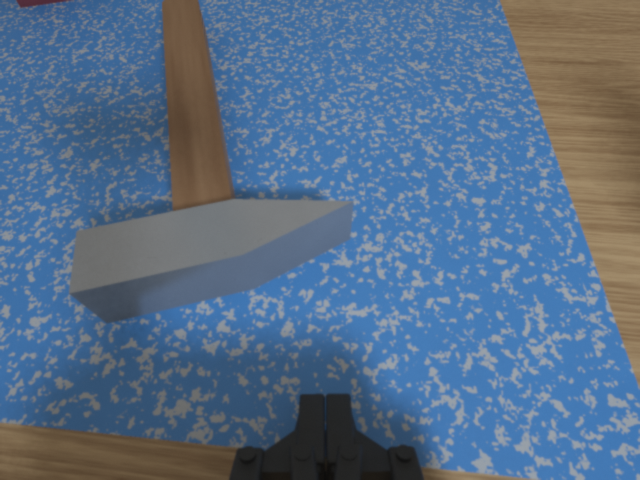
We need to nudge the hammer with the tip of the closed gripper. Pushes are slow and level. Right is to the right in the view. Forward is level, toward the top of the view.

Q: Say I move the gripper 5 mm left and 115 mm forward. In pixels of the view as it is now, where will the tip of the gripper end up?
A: (313, 165)

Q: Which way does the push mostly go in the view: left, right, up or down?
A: up

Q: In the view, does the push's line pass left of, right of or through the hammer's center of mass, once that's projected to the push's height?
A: Right of it

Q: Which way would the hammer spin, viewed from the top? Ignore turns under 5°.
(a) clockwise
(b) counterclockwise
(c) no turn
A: b
